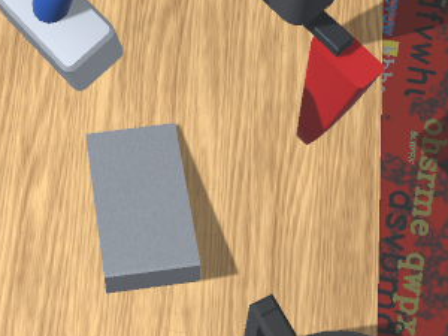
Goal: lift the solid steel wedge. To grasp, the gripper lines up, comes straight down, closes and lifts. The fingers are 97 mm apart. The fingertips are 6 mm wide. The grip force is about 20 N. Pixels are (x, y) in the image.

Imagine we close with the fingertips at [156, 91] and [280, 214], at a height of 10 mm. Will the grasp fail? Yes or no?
Yes
